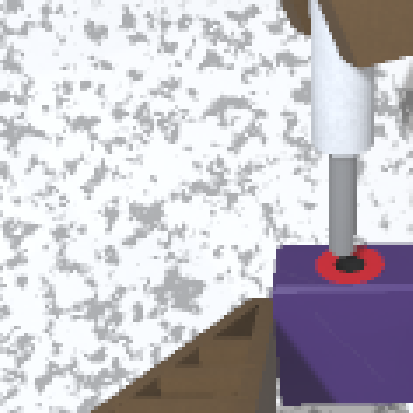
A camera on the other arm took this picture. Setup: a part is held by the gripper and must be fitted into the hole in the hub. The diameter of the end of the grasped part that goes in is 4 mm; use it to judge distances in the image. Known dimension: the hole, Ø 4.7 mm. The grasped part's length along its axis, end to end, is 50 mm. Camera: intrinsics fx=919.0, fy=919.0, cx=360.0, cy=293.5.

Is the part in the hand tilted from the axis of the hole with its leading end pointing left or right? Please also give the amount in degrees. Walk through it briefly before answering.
Leading end at [342, 251]
20 mm back along its center line: [343, 128]
If it were straight, that would be at [338, 129]
The difference has a component of 5.3 px right
At about 7.33 px/mm, that's 5.3 / 7.33 = 0.7 mm
Its tail end leans asin(0.7 / 20) = 2° that way, so its leading end points left
=> Left, 2 degrees

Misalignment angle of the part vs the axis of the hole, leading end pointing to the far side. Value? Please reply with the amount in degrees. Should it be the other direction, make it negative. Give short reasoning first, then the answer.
If it were straight, the part would be seen about 57° from end-on
It's seen about 57° from end-on
Its tail end leans 57 - 57 = 0°
=> 0

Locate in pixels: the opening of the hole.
[350, 264]

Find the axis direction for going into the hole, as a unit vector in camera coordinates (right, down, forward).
[0.02, 0.81, 0.59]

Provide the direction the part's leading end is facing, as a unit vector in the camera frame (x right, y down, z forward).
[-0.02, 0.82, 0.58]

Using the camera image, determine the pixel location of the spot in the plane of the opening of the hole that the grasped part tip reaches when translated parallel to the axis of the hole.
[342, 263]
